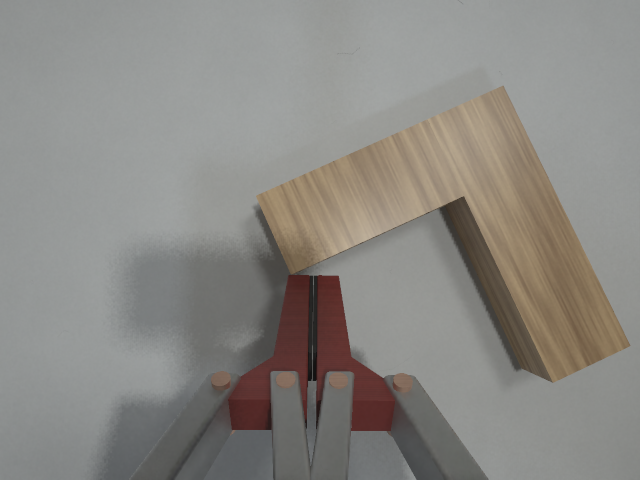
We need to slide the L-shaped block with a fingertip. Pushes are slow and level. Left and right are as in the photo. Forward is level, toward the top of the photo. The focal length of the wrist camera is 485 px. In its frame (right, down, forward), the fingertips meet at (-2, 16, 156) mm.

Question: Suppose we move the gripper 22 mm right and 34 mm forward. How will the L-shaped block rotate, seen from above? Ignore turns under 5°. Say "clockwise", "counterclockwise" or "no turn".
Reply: clockwise

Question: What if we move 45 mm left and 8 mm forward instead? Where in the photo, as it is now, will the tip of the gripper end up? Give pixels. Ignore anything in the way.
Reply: (173, 263)

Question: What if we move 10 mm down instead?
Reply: (312, 288)
